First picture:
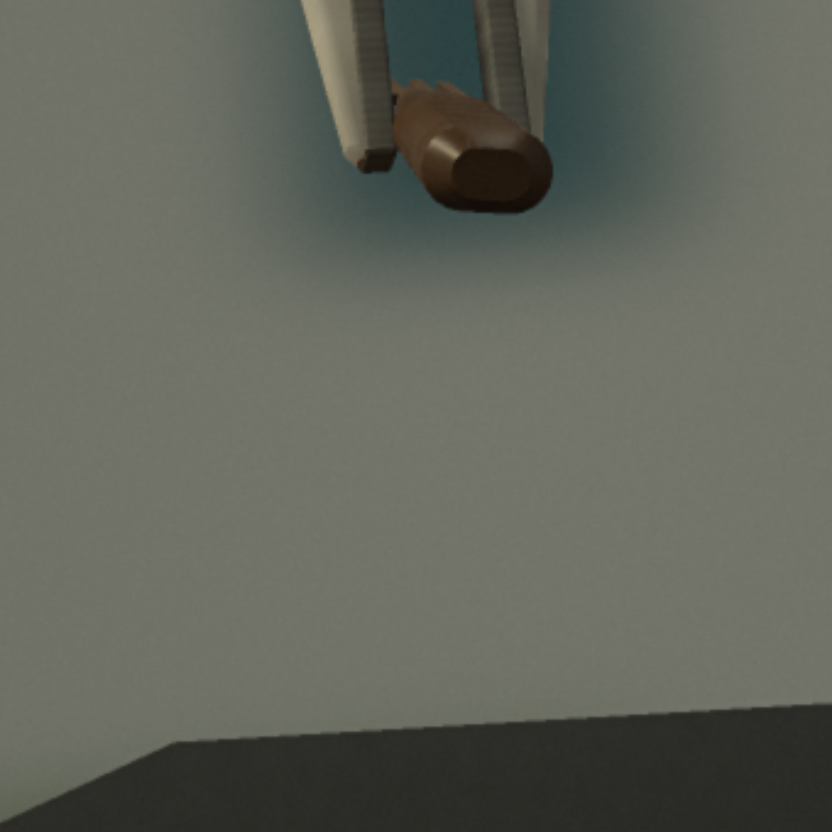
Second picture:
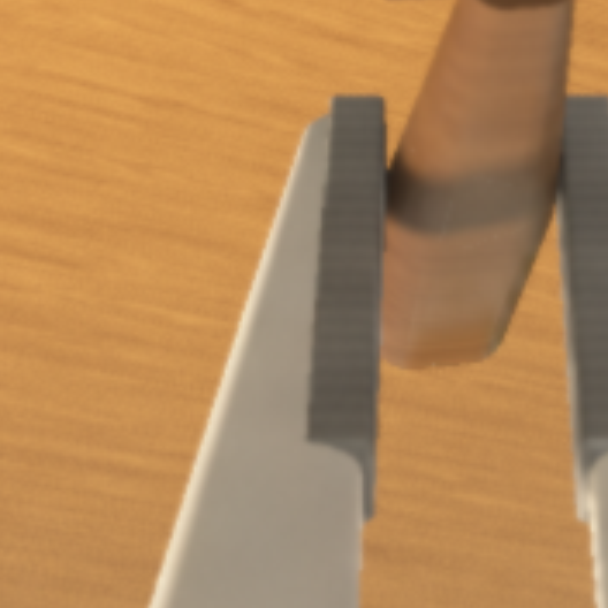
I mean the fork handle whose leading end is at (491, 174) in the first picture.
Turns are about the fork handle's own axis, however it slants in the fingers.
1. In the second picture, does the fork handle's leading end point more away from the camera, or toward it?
Away

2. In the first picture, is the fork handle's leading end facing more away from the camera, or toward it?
Toward

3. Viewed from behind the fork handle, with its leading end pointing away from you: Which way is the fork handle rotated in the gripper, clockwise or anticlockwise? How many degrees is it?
6° anticlockwise
